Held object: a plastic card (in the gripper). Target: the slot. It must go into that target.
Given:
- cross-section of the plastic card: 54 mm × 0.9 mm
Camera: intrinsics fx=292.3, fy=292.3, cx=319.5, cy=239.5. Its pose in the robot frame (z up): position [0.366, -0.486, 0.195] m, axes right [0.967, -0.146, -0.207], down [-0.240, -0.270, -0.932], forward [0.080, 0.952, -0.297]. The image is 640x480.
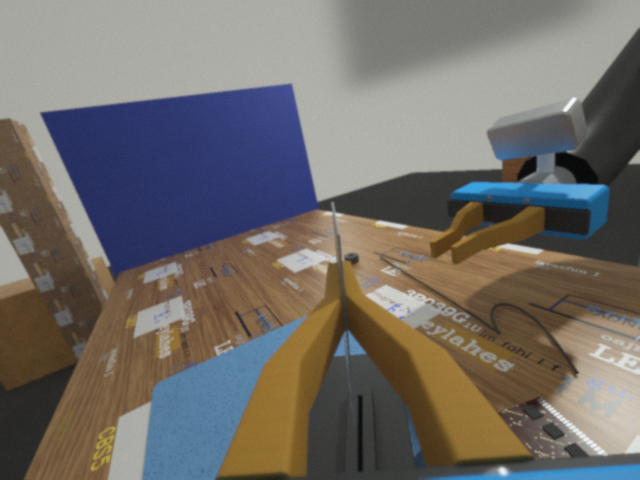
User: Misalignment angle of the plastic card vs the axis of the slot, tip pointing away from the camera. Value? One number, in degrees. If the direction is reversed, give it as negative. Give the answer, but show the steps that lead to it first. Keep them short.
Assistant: Tip at (348, 377)
50 mm back along its center line: (341, 291)
If it were straight, that would be at (329, 291)
The difference has a component of 1.5 px closer to the camera
At about 1.03 px/mm, that's 1.5 / 1.03 = 1.5 mm
Its back end leans asin(1.5 / 50) = 2° that way, so its tip points farther from the camera
Answer: +2
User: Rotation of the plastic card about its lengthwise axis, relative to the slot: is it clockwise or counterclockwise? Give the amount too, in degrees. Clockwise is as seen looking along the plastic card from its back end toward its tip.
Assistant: Counterclockwise, 7°
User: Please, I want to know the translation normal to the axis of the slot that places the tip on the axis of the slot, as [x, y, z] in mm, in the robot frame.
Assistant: [-1.7, -3.2, 0.0]
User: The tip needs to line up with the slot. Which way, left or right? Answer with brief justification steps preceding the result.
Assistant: Tip at (348, 377), slot at (359, 437)
Gap along the axis ≈ 37.5 mm
Pushed straight in, it lands at (361, 431)
Its miss has a component of 2.7 px right
Scale that way ≈ 1.83 px/mm
Offset = 2.7 / 1.83 = 1.5 mm
Answer: Left
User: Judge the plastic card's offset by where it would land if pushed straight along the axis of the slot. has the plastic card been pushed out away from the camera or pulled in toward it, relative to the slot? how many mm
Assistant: pushed out away from the camera, 3.3 mm
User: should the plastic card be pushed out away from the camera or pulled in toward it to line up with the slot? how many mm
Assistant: pulled in toward the camera, 3.3 mm
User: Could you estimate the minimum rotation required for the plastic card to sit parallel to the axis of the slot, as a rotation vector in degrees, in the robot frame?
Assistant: [-2, -6, 0]
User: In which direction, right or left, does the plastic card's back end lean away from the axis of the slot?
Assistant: Right
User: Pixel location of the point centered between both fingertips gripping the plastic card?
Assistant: (340, 277)
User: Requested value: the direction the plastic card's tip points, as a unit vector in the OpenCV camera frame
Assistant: [0.10, 0.94, 0.32]
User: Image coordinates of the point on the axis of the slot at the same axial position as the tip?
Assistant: (347, 382)
